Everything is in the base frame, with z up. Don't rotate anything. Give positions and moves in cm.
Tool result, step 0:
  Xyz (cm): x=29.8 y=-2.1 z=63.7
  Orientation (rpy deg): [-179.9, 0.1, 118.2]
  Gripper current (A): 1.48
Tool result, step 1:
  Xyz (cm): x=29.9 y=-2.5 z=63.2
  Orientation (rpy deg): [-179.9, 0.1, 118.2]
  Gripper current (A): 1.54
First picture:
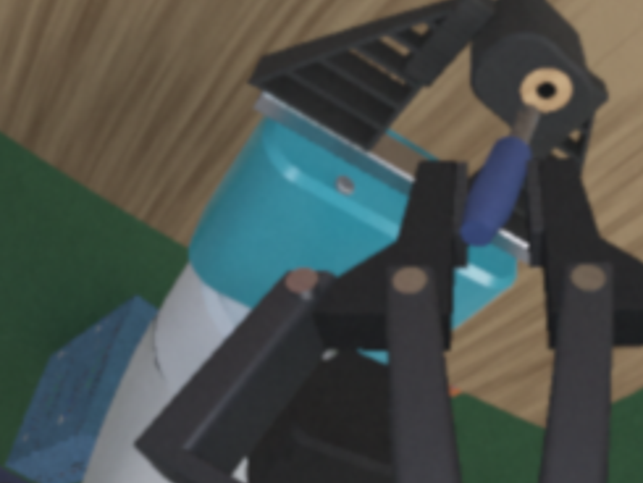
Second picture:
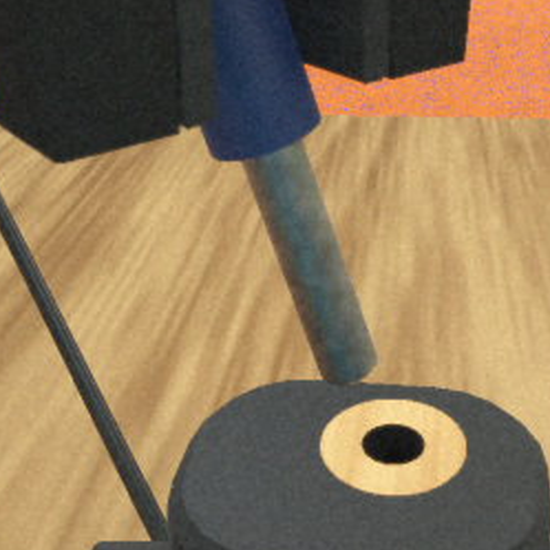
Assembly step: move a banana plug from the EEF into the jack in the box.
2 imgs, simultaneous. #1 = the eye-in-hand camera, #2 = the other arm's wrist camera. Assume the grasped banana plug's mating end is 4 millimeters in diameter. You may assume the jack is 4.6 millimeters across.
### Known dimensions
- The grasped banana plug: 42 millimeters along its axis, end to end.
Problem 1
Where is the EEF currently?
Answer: x=29.9 y=-2.5 z=63.2
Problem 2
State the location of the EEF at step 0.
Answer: x=29.8 y=-2.1 z=63.7
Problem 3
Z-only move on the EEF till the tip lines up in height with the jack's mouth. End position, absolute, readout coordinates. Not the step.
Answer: x=29.9 y=-2.5 z=62.4
